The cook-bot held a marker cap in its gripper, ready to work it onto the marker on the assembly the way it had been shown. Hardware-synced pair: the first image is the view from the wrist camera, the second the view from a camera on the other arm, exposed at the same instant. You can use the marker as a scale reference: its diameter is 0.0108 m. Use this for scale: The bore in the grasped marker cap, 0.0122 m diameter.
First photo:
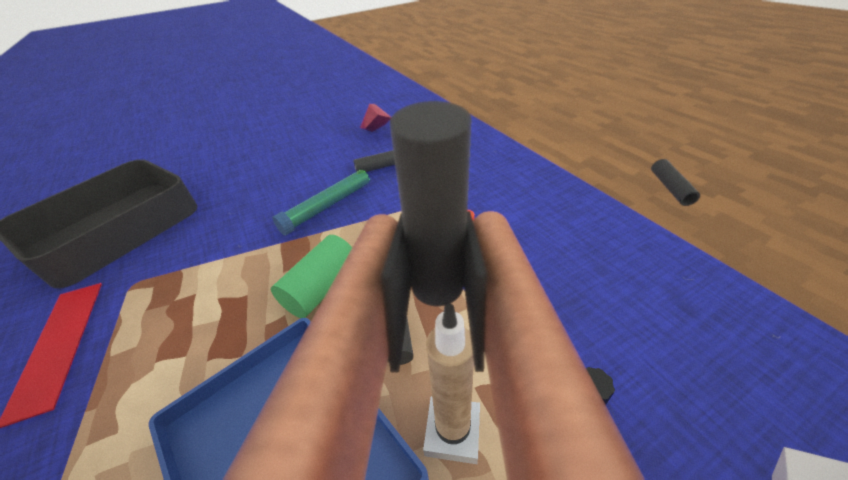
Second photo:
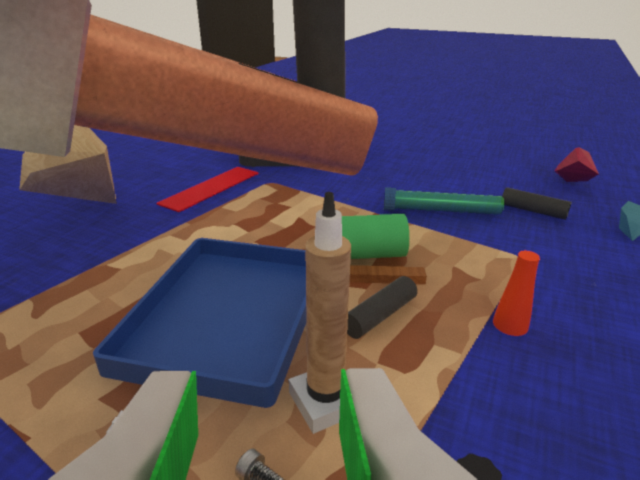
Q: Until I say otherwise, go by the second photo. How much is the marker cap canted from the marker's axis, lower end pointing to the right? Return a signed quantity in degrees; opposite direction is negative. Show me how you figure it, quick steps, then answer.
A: Lower end at [323, 160]
50 mm back along its center line: [318, 7]
If it were straight, that would be at [325, 6]
The difference has a component of 6.4 px to the left
At about 3.26 px/mm, that's 6.4 / 3.26 = 2.0 mm
Its upper end leans asin(2.0 / 50) = 2° that way, so its lower end points to the right
So: 2
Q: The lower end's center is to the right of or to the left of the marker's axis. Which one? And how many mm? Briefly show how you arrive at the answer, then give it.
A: Lower end at [323, 160], marker at [329, 193]
Gap along the axis ≈ 11.7 mm
Pushed straight on, it lands at [323, 190]
Its miss has a component of 5.7 px to the left
Scale that way ≈ 2.69 px/mm
Offset = 5.7 / 2.69 = 2.1 mm
So: left, 2.1 mm
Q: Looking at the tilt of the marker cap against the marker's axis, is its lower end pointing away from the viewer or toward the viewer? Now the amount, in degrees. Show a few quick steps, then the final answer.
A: If it were straight, the marker cap would be seen about 70° from end-on
It's seen about 67° from end-on
Its upper end leans 70 - 67 = 3° toward the viewer, so its lower end points away from the viewer
So: away, 3°
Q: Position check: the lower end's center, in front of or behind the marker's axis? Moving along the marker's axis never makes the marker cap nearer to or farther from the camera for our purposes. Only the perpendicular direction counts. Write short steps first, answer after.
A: The second photo: lower end at [323, 160], marker at [329, 193]
The first photo: lower end at [437, 284], marker at [449, 307]
Let g be the gap along the axis, d the offset away from the second photo's camera, and s the offset to the right in the second photo
s ≈ -2.1 mm
In the second photo it looks 11.7 mm out along the axis: 0.91 g + 0.41 d = 11.7
In the first photo it looks -3.3 mm across the axis (right is positive): -0.82 d + 0.58 s = -3.3
Solving: g = 11.7 mm, d = 2.5 mm
So: behind
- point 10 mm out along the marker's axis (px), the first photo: [448, 287]
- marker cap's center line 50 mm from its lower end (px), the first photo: [431, 136]
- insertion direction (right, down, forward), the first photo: [0.07, 0.73, 0.68]
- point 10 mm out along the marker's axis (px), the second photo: [329, 167]
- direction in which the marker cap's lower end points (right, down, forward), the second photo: [0.03, 0.84, 0.54]
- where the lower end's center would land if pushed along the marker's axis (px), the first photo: [439, 308]
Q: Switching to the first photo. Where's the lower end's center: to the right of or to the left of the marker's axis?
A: left
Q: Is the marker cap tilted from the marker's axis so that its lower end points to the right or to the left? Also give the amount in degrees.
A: left, 1°
